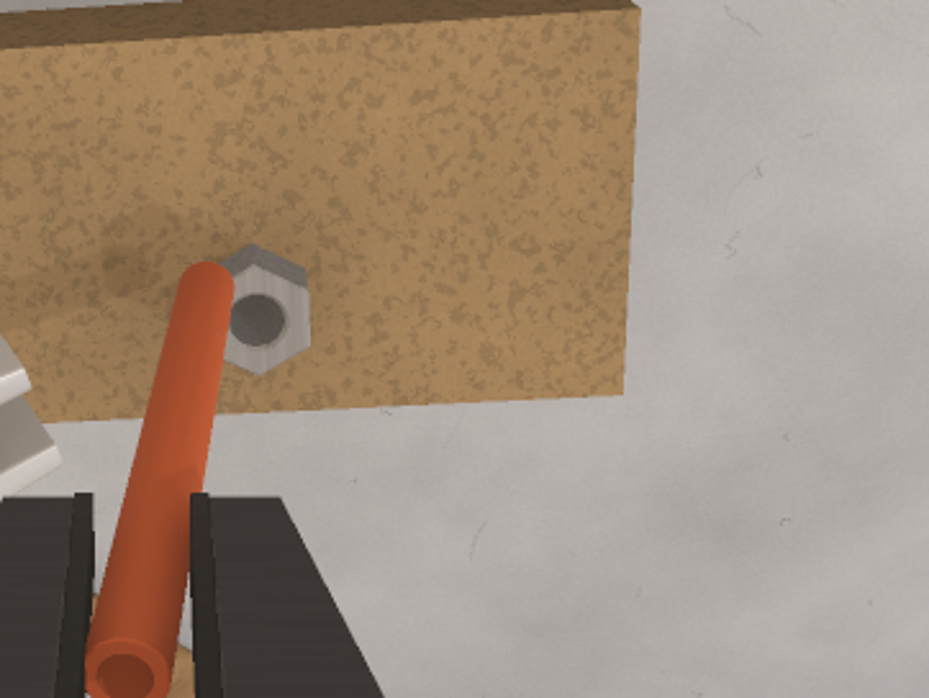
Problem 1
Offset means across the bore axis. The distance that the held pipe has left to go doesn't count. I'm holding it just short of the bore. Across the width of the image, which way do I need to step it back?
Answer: To the right.

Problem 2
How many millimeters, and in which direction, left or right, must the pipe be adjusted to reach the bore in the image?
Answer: 7.4 mm, right

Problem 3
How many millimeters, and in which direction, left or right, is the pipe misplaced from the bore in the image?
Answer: 7.4 mm, left

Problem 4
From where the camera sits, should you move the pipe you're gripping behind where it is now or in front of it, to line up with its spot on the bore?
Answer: Behind

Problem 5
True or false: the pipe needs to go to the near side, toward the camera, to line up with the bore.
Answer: False

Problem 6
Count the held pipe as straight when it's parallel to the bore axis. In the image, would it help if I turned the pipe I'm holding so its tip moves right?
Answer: No

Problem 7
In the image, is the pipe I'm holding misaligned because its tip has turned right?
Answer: Yes
